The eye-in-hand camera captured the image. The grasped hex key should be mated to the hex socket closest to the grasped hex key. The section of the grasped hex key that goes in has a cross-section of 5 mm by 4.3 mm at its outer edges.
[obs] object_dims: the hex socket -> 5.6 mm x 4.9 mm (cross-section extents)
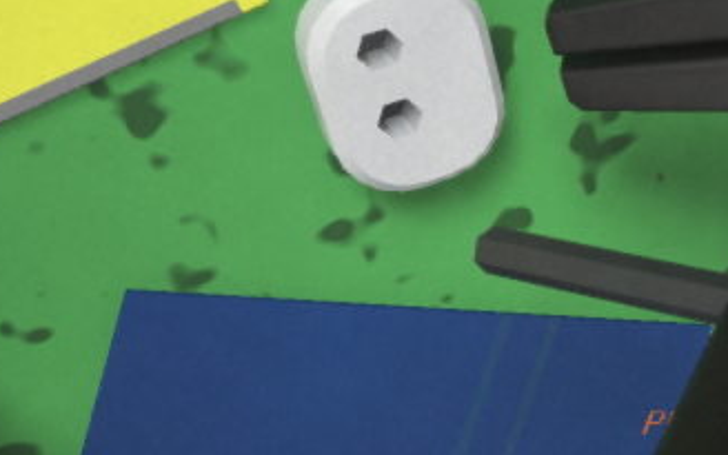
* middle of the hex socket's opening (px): [400, 118]
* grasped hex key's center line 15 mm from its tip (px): [607, 274]
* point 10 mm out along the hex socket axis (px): [426, 151]
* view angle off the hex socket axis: 28.5°
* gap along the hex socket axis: 35.7 mm
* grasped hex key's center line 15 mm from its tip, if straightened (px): [544, 321]
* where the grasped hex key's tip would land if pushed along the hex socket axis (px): [383, 115]
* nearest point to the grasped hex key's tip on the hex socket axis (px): [505, 251]
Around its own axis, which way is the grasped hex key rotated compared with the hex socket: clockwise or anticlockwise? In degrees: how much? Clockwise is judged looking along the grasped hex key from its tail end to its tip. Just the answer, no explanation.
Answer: 4.4° clockwise
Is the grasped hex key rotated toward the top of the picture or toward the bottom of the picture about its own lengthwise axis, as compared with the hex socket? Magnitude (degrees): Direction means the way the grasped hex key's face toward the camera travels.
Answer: 4.4° up
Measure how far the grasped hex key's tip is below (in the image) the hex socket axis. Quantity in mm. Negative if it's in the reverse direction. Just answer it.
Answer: -1.0
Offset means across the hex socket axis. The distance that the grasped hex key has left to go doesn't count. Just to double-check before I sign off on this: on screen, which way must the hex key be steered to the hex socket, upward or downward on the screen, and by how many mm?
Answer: Downward, 1.0 mm
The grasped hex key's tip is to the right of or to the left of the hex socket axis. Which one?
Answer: left
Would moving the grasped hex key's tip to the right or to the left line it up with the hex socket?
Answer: right
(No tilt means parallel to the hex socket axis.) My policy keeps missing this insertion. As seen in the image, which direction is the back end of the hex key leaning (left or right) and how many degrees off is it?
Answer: Right, 30.2 degrees
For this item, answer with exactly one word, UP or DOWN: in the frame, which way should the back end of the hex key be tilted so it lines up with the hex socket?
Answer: DOWN
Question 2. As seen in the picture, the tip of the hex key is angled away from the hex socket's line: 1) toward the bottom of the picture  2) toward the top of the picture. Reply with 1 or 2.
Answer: 1
